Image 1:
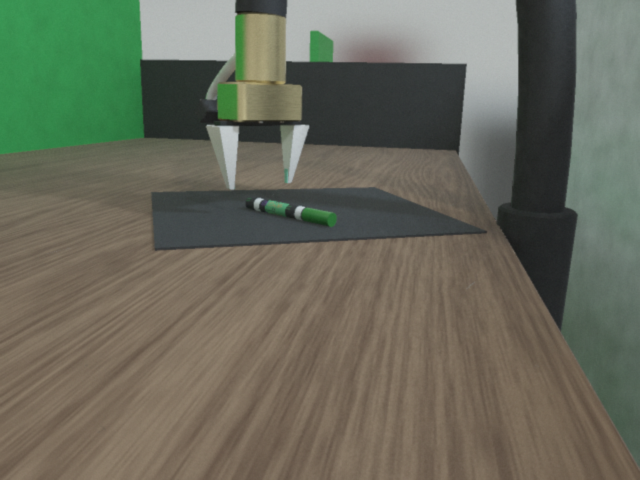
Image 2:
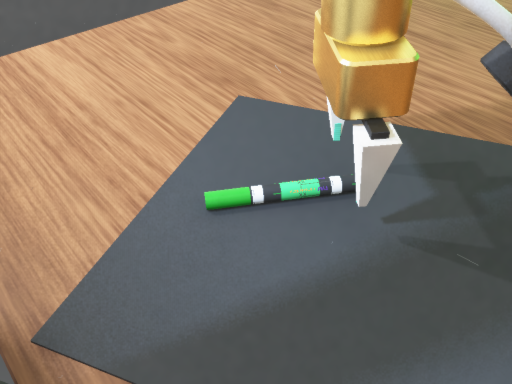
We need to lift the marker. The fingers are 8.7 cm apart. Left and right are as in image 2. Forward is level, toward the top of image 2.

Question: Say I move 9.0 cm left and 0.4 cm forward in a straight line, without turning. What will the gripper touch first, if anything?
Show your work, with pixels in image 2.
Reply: Path of the gripper's tip: [347, 168] to [245, 168]
Height above the table: 3.1 cm to 3.1 cm
Nothing is in the way.
Answer: Nothing
